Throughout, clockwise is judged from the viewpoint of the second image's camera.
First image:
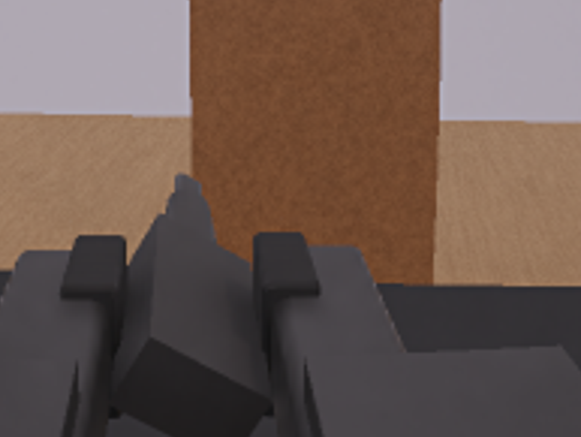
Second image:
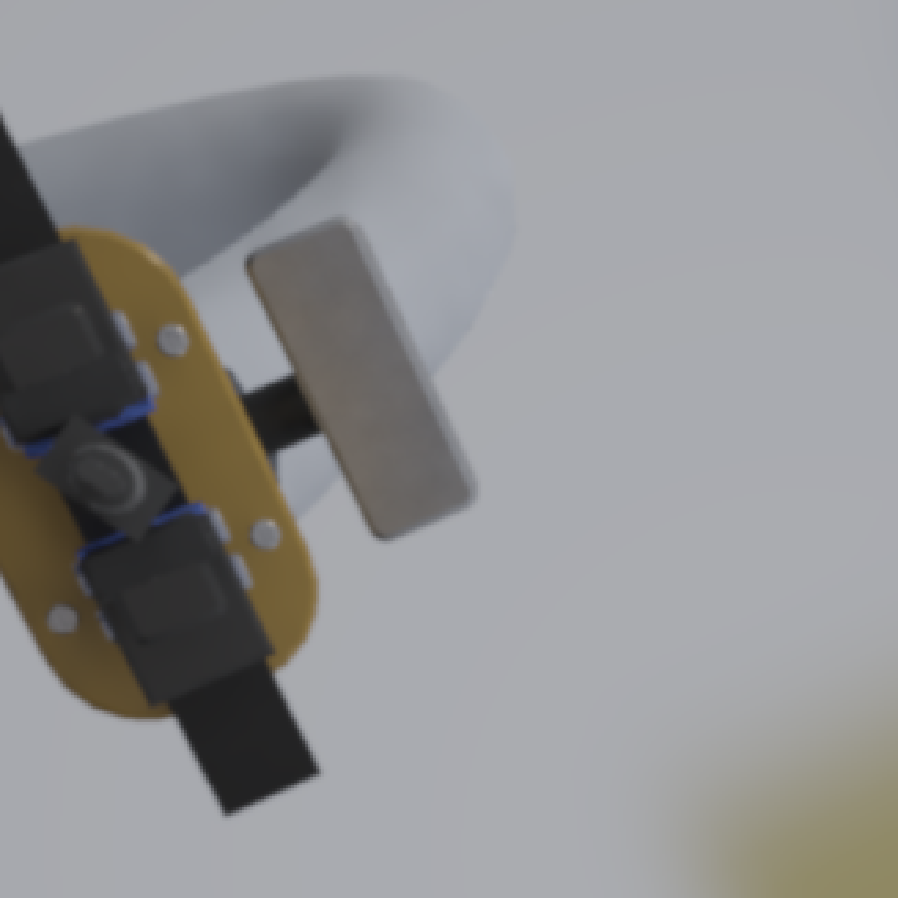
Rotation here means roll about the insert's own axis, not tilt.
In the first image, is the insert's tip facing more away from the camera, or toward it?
Away

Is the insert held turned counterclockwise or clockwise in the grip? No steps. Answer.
Counterclockwise

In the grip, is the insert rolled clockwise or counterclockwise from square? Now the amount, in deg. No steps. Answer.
Counterclockwise, 31°
